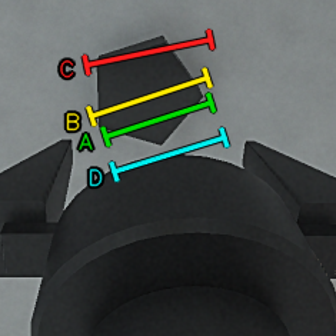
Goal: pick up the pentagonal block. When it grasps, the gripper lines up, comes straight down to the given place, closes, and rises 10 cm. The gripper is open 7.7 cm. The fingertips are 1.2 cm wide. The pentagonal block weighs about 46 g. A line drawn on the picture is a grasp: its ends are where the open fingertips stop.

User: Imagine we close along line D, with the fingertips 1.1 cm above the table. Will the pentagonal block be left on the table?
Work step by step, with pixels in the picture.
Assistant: Open fingertips: (114, 171) and (224, 137)
Way in: clear.
Between the pads: nothing. They close 0.5 cm to the side of it.
Answer: Yes.
